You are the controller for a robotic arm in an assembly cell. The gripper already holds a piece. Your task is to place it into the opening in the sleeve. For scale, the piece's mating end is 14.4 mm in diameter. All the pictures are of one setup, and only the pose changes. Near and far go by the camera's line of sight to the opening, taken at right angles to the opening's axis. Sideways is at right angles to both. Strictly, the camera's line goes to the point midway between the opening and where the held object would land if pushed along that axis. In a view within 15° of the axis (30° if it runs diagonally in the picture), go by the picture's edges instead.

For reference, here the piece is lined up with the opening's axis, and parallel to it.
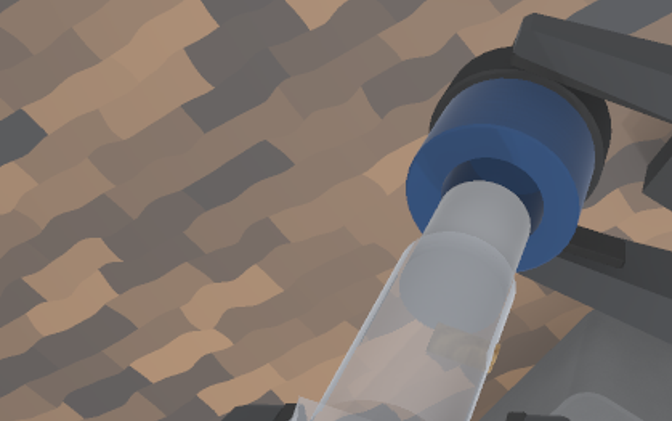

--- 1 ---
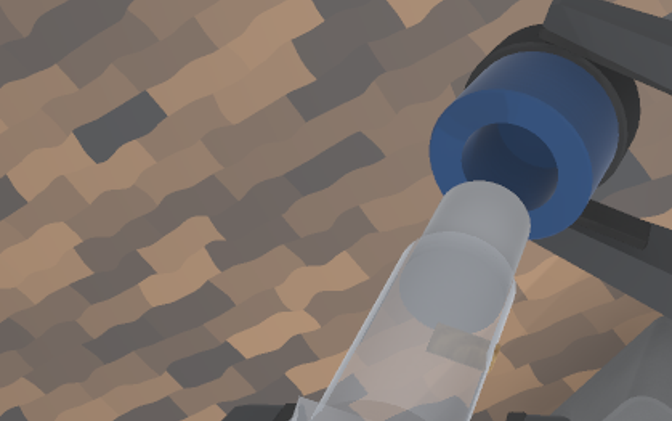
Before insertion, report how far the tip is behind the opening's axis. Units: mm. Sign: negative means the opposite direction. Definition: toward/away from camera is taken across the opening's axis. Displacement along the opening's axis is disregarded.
2.6

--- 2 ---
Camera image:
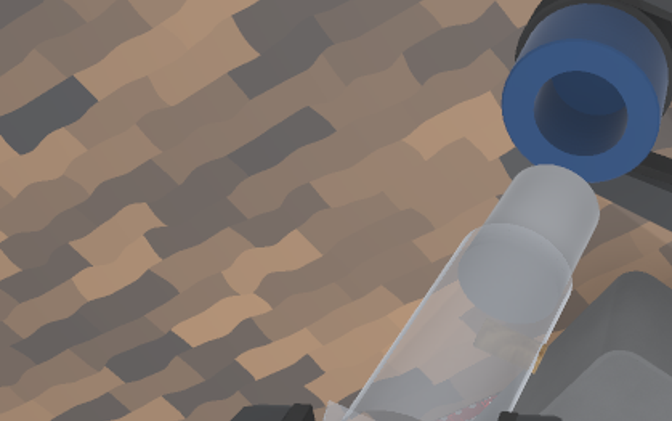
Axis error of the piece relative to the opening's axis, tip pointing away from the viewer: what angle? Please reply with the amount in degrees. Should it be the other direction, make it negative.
-8
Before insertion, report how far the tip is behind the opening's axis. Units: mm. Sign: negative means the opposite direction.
2.3
